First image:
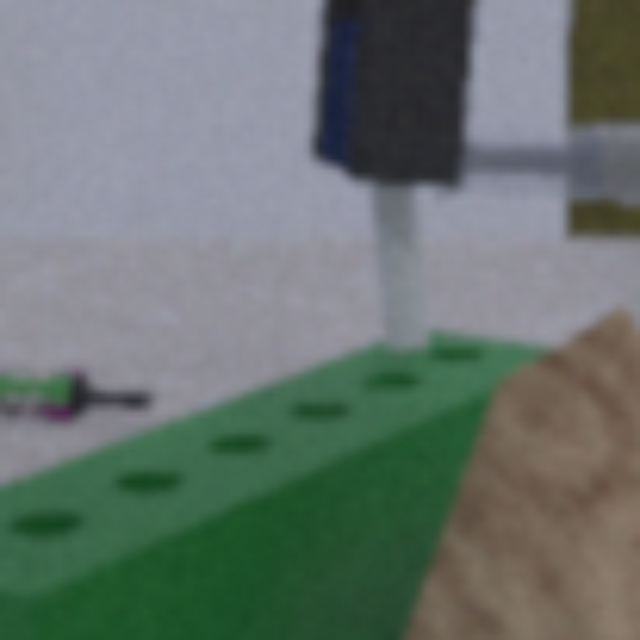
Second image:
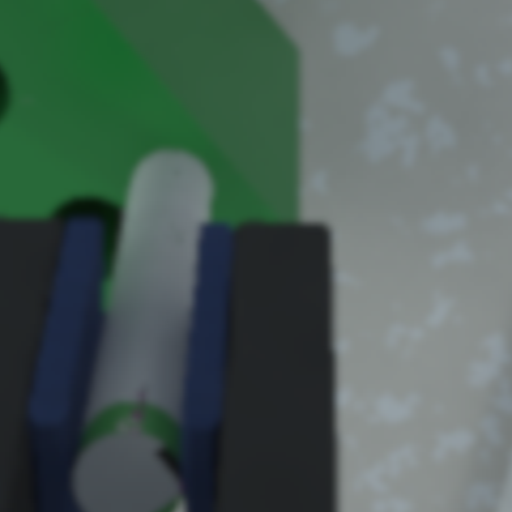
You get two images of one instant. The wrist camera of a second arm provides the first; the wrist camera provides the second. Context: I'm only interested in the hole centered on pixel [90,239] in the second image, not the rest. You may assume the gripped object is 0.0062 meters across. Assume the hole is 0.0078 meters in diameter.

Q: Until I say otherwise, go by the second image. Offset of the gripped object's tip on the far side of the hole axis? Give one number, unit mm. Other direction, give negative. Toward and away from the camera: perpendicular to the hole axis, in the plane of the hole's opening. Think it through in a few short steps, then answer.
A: The second image: tip at [171, 188], hole at [90, 239]
The first image: tip at [407, 343], hole at [456, 354]
Let g be the gap along the axis, d the offset away from the second image's camera, and s the offset to the right in the second image
s ≈ 5.5 mm
In the second image it looks -5.2 mm out along the axis: 0.48 g + 0.88 d - 0.03 s = -5.2
In the first image it looks 1.6 mm out along the axis: 0.97 g + 0.04 d + 0.25 s = 1.6
Solving: g = 0.5 mm, d = -6.0 mm
Answer: -6.0
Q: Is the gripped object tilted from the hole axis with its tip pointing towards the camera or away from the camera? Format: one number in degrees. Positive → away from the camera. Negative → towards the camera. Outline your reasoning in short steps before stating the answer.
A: Tip at [171, 188]
30 mm back along its center line: [146, 367]
If it were straight, that would be at [139, 404]
The difference has a component of 36.3 px towards the camera
At about 13.95 px/mm, that's 36.3 / 13.95 = 2.6 mm
Its back end leans asin(2.6 / 30) = 5° that way, so its tip points away from the camera
Answer: 5
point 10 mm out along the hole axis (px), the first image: [456, 283]
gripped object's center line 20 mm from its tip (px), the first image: [394, 202]
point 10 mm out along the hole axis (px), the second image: [76, 304]
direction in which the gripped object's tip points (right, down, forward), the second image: [0.05, -0.17, 0.98]
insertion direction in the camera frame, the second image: [0.07, -0.25, 0.97]
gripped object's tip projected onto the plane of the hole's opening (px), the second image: [171, 185]
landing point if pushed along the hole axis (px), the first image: [407, 346]
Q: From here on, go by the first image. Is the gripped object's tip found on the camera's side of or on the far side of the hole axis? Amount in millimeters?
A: far side, 4.6 mm
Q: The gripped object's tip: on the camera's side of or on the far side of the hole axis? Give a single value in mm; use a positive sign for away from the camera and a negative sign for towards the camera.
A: 4.6
